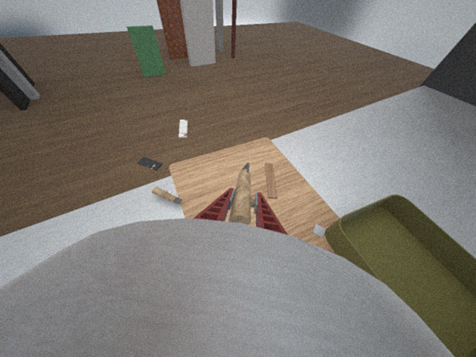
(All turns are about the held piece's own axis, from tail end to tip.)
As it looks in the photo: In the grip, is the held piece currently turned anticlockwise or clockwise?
Clockwise
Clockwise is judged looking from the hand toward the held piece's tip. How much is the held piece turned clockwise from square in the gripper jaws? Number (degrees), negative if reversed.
27
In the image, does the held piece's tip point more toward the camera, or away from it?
Away
